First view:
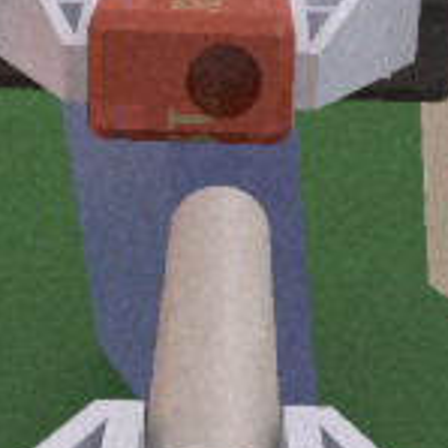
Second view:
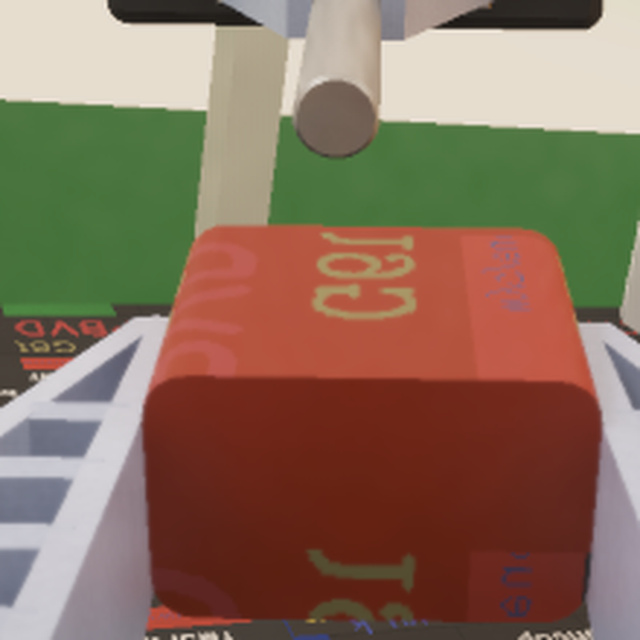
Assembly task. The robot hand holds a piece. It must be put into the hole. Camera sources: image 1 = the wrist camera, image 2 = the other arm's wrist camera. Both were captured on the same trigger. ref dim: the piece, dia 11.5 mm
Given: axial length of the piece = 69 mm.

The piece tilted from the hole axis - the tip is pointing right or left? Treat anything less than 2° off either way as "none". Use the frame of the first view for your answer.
none
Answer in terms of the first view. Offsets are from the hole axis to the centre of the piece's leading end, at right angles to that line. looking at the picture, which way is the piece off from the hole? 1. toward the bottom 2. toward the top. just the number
1
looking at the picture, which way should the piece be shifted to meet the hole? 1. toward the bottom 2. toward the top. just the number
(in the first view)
2
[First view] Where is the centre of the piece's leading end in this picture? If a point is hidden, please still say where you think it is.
(219, 232)
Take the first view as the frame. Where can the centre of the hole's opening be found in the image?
(224, 81)
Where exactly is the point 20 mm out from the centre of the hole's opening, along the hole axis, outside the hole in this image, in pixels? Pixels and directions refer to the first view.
(223, 113)
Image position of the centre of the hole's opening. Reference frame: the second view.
(315, 318)
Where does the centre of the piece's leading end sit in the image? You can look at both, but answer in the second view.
(336, 118)
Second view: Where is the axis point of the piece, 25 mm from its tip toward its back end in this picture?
(340, 67)
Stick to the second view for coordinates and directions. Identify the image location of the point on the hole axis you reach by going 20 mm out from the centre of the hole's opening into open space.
(323, 237)
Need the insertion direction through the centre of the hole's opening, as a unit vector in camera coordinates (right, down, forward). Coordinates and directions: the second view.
[0.00, 0.43, -0.90]
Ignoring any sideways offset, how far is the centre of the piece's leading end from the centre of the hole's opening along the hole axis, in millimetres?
68 mm
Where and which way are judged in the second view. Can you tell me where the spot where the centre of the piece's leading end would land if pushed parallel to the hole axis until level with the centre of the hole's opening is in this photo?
(315, 337)
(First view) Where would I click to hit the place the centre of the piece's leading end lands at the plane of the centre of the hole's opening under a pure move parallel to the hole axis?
(224, 94)
